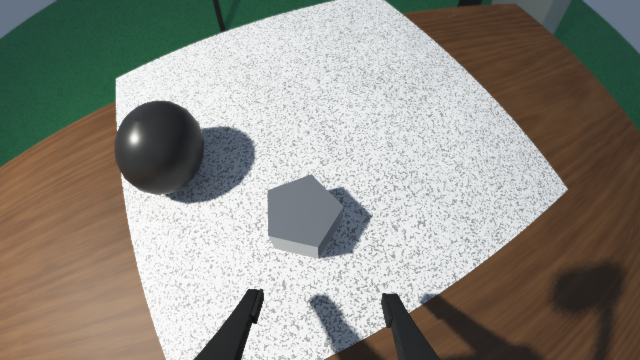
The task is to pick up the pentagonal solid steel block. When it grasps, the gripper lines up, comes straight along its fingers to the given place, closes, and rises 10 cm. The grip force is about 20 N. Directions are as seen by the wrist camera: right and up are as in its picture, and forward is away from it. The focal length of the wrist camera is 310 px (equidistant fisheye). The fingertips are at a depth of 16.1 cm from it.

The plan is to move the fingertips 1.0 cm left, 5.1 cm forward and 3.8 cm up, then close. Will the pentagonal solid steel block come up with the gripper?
Yes.

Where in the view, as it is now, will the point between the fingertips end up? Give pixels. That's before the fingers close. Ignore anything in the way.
(307, 217)
